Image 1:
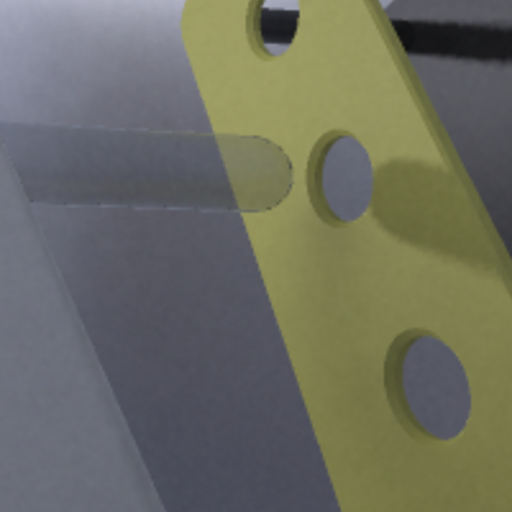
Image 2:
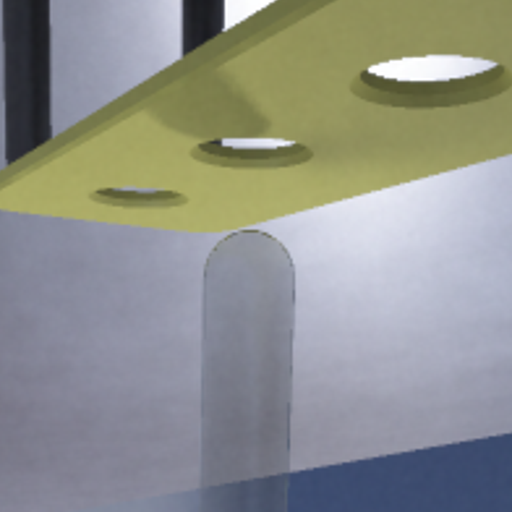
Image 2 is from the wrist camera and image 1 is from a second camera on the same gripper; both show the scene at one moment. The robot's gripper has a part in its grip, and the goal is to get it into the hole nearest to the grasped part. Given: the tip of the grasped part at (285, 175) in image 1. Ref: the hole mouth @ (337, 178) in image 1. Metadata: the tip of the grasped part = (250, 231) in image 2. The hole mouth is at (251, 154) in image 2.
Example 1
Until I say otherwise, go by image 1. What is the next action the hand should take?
It's lined up and straight, so push it straight in.
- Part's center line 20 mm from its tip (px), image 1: (114, 167)
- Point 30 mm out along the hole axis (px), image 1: (81, 166)
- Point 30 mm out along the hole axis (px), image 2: (242, 501)
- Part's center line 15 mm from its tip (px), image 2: (245, 405)
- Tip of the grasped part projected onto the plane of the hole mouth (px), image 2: (252, 155)
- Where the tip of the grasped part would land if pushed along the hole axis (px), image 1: (336, 177)
